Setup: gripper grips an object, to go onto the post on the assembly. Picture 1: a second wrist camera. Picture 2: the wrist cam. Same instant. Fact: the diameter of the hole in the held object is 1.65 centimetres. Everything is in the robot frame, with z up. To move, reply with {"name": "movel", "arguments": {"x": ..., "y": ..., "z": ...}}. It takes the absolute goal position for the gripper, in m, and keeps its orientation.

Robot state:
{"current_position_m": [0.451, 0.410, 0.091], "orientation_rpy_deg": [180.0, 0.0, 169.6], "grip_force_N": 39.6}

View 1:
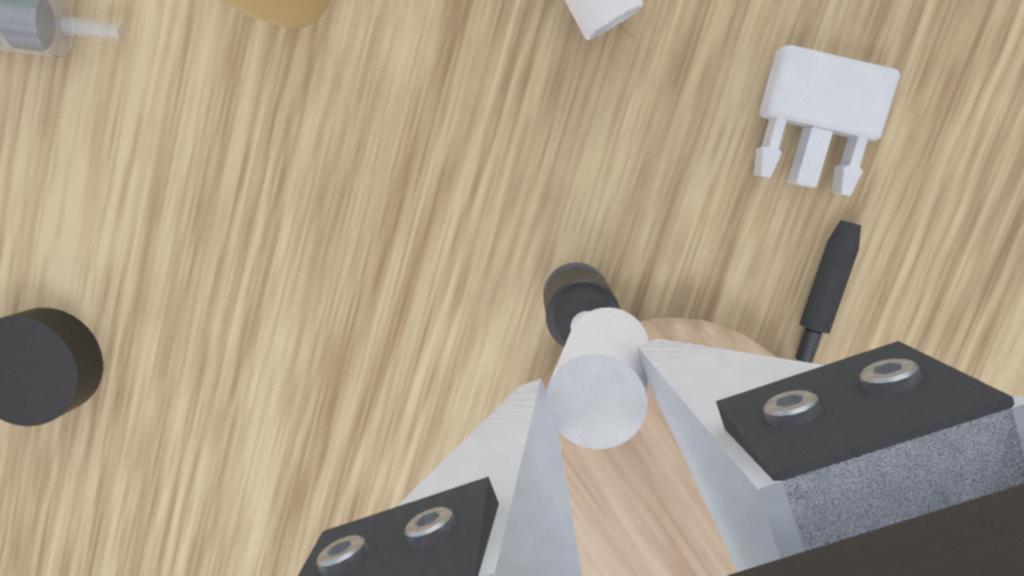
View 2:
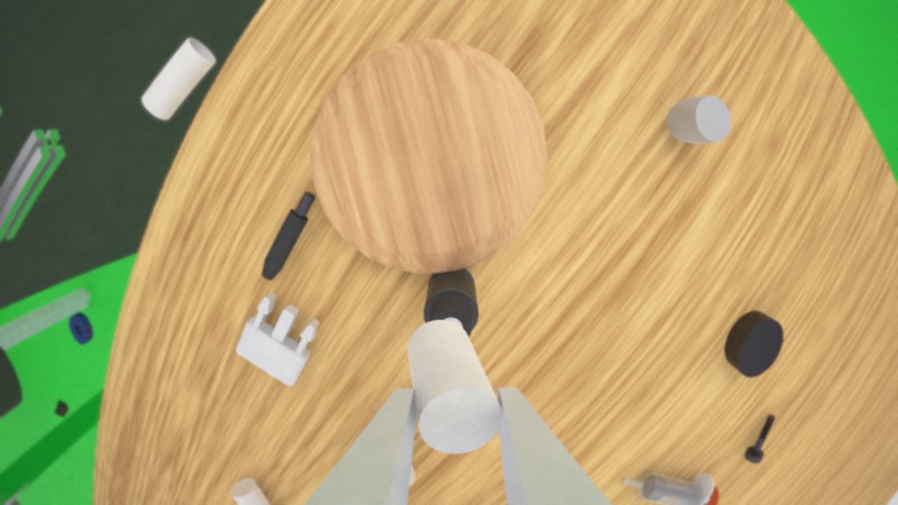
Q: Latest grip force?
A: 39.6 N
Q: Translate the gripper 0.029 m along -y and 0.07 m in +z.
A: {"name": "movel", "arguments": {"x": 0.451, "y": 0.381, "z": 0.161}}
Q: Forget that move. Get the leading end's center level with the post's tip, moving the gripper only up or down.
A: {"name": "movel", "arguments": {"x": 0.451, "y": 0.410, "z": 0.081}}
